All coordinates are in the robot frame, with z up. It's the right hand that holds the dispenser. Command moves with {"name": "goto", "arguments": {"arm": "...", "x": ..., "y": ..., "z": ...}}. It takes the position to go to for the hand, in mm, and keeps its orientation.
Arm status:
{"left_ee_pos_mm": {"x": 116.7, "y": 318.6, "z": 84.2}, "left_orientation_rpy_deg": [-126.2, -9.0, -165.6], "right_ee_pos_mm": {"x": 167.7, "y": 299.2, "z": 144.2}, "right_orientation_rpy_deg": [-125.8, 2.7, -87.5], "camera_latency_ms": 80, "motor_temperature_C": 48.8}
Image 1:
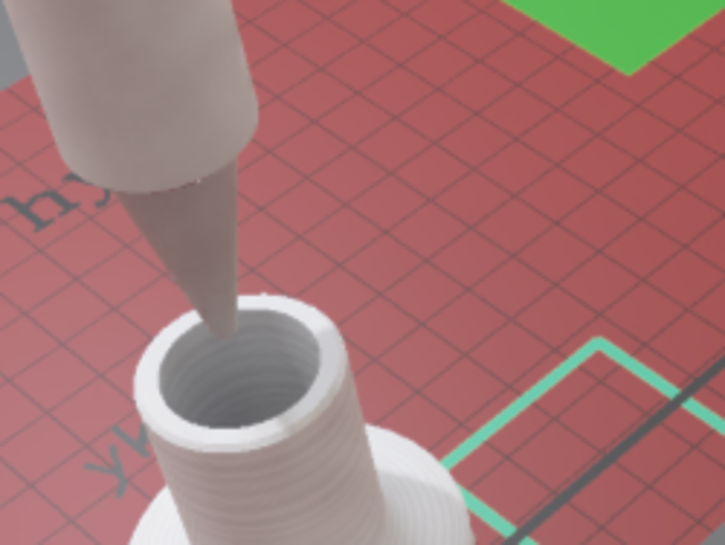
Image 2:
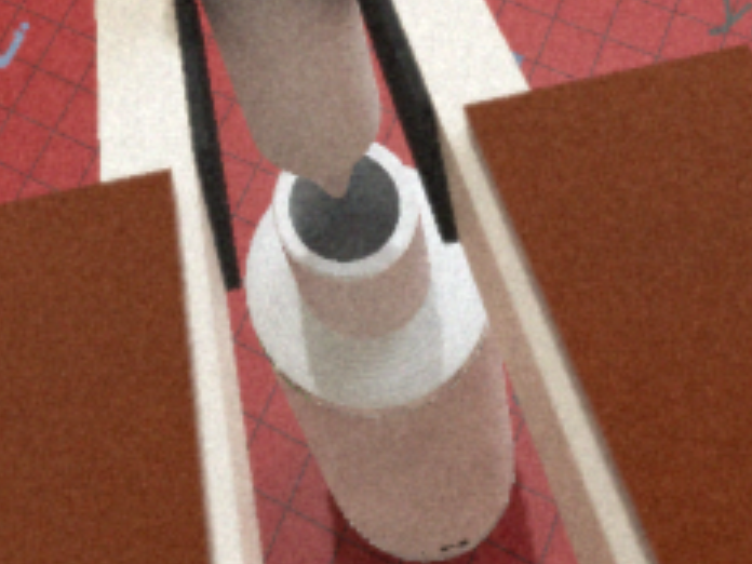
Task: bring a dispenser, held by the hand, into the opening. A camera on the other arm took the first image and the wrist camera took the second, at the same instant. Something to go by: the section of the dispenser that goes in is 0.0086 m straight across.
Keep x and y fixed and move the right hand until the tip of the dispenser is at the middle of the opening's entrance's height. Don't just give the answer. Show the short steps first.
Now at {"x": 167.7, "y": 299.2, "z": 144.2}
Move by {"x": 0.0, "y": 0.0, "z": -4.0}
x: 167.7 + 0.0 = 167.7
y: 299.2 + 0.0 = 299.2
z: 144.2 - 4.0 = 140.2
So: {"name": "goto", "arguments": {"arm": "right", "x": 167.7, "y": 299.2, "z": 140.2}}
